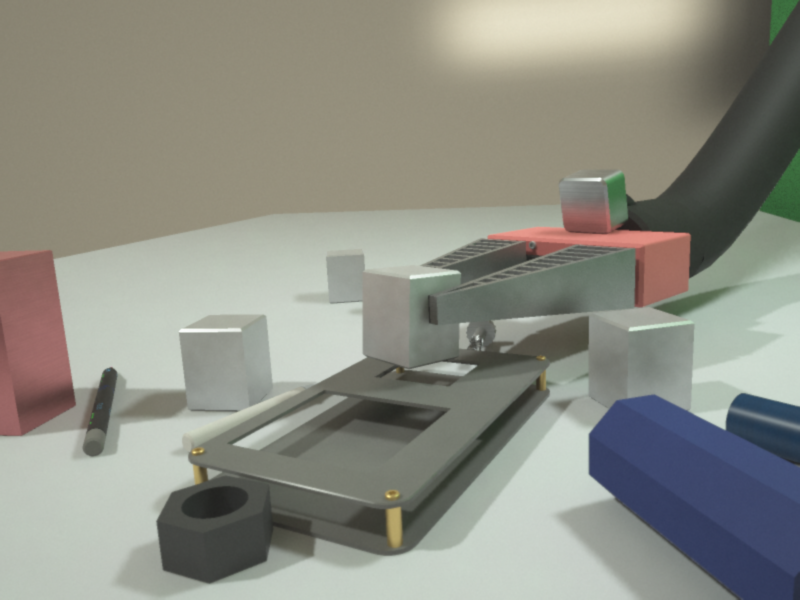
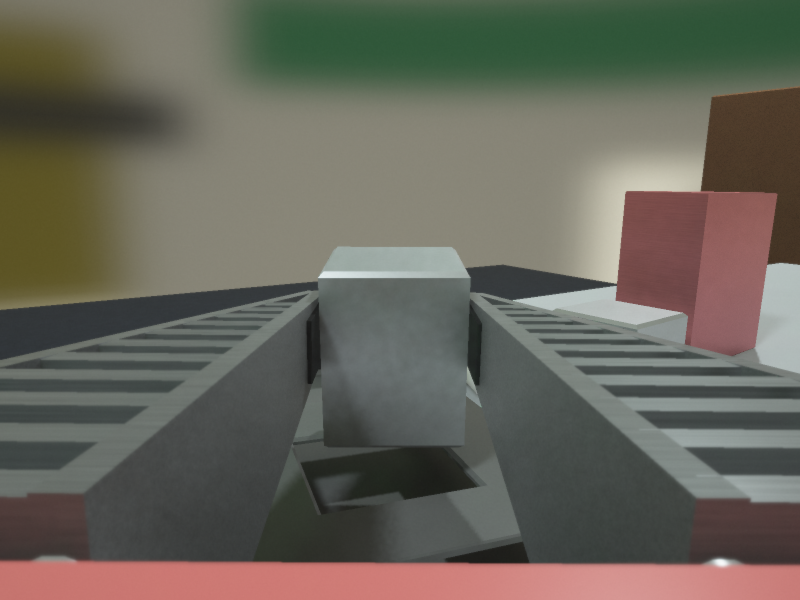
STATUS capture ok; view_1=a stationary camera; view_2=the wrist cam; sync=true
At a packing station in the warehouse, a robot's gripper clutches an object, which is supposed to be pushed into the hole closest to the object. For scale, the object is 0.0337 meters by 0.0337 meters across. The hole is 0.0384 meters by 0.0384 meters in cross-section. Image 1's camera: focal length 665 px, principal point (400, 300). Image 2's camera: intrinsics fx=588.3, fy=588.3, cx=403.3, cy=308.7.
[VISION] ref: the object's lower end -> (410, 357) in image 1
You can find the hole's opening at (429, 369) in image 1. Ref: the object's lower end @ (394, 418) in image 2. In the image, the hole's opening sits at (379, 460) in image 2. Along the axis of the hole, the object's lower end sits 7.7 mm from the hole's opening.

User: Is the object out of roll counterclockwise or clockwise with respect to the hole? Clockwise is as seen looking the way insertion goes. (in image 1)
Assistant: clockwise

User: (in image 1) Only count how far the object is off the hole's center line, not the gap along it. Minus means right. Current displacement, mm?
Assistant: 9.0 mm

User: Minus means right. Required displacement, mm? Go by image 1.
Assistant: -9.0 mm

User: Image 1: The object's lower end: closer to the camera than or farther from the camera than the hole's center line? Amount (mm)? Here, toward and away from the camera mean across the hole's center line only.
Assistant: 3.5 mm closer

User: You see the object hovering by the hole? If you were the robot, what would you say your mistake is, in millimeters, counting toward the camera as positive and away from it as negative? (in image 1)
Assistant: +3.5 mm

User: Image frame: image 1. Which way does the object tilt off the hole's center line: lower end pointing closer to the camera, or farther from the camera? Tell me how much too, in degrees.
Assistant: 2 deg closer

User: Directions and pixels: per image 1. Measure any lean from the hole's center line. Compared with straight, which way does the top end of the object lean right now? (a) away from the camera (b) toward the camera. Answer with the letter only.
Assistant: a
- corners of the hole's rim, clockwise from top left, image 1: (377, 376), (413, 355), (479, 362), (448, 385)
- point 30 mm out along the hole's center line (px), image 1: (426, 311)
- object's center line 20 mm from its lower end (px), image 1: (411, 317)
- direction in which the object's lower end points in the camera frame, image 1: [-0.01, 0.99, 0.16]
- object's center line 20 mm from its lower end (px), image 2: (394, 347)
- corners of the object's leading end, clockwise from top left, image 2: (341, 394), (447, 394), (458, 447), (329, 447)
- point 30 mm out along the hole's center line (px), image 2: (380, 346)
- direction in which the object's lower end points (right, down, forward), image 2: [-0.01, 0.96, 0.28]
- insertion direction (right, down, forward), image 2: [-0.02, 0.98, 0.21]
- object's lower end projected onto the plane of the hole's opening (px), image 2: (394, 444)
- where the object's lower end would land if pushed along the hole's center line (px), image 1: (411, 372)
